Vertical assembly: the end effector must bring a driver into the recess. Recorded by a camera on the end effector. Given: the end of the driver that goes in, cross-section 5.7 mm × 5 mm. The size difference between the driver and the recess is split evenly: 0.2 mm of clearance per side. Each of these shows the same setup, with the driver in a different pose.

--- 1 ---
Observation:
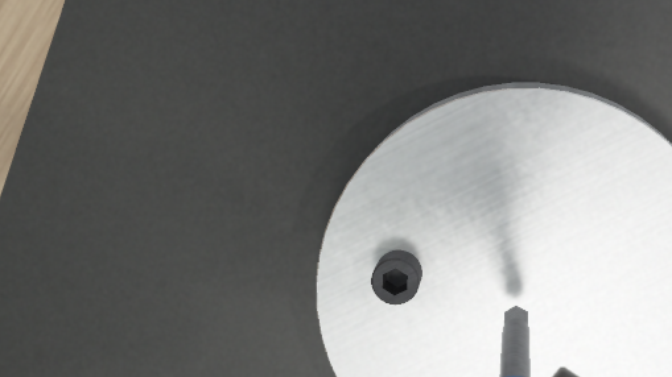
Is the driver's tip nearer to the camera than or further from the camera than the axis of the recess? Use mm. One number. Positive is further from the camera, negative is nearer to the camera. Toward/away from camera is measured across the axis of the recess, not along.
+1.6
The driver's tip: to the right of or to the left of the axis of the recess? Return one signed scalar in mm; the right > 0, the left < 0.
+26.9

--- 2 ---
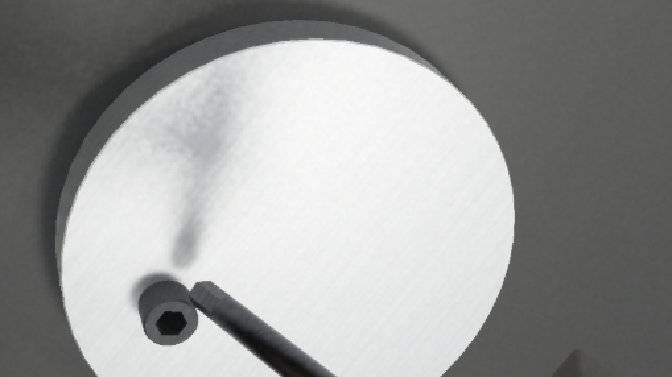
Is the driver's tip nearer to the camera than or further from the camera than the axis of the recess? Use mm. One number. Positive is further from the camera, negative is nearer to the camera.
-5.3
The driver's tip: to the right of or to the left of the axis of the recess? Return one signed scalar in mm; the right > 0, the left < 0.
+6.9

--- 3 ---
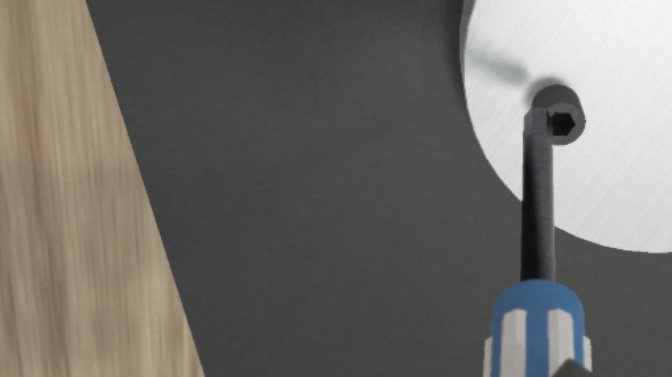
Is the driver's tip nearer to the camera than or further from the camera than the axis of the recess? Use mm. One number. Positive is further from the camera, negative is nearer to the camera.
-5.0
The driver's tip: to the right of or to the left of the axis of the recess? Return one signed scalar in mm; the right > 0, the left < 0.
-4.1

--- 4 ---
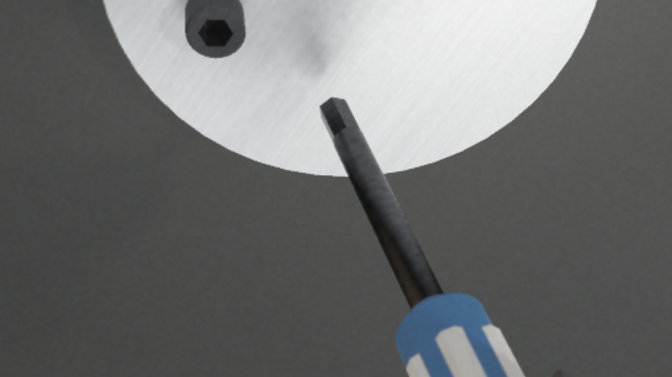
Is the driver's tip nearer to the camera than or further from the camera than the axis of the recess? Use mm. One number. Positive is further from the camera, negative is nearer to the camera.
+16.5
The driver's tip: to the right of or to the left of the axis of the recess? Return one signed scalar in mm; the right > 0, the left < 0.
+18.7

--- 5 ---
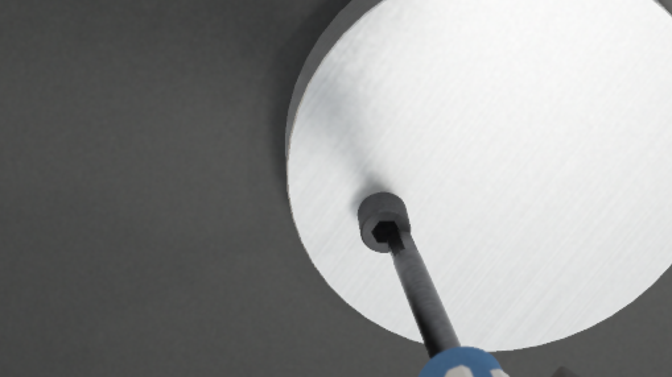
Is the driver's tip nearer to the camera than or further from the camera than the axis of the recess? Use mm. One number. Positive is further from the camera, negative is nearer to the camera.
+2.3
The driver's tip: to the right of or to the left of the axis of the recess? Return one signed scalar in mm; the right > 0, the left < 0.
+2.3

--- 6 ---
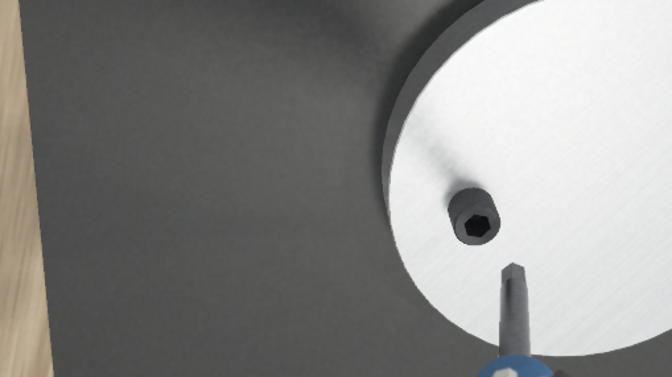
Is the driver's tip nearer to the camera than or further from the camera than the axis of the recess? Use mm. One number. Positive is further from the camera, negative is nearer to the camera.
+8.7
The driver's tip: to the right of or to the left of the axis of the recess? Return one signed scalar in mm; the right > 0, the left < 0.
+3.7

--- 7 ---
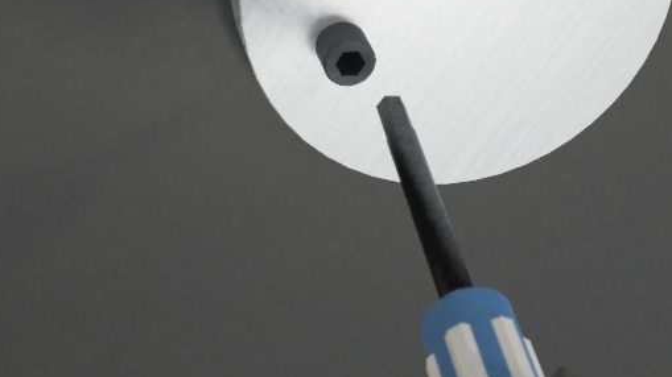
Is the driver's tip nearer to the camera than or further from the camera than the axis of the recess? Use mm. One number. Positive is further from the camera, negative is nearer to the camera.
+5.2
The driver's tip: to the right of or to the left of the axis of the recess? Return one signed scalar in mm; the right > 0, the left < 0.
+3.2

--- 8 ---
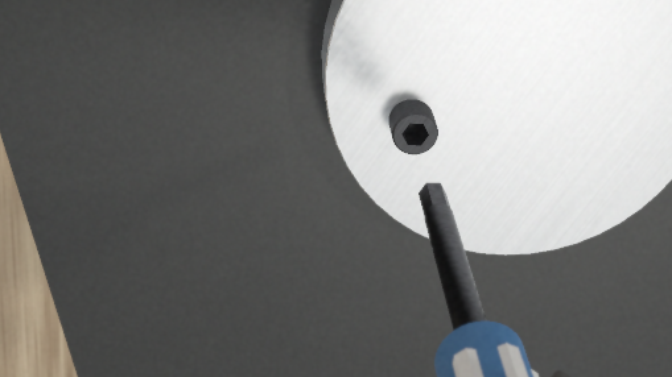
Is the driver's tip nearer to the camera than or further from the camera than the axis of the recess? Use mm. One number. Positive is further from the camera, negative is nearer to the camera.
0.0
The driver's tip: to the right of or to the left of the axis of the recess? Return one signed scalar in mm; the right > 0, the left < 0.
0.0
